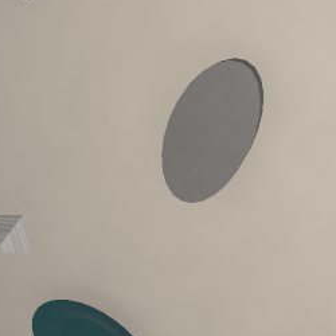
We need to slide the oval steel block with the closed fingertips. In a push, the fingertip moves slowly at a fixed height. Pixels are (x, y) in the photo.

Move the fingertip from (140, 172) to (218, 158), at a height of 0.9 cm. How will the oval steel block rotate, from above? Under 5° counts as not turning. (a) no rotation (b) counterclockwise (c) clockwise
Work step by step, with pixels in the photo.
In the photo, it goes mostly right.
The center of mass is at (210, 132).
The push's line passes below the center of mass.
Pushing right, below the center of mass, turns it counterclockwise.
Answer: b
